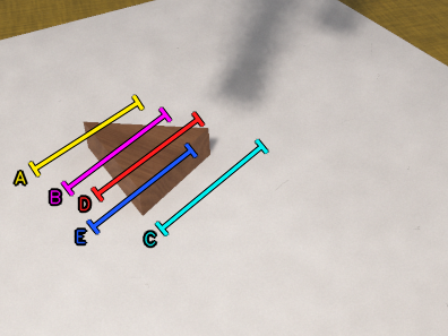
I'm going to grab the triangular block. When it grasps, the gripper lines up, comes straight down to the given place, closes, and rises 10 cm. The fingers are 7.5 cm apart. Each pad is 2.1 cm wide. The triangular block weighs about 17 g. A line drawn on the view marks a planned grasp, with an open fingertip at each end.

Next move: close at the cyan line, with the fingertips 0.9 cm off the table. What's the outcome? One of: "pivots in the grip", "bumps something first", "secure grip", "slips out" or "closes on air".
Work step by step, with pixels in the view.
Open fingertips: (161, 228) and (261, 146)
Way in: clear.
Between the pads: nothing. They close 1.0 cm to the side of it.
Answer: closes on air
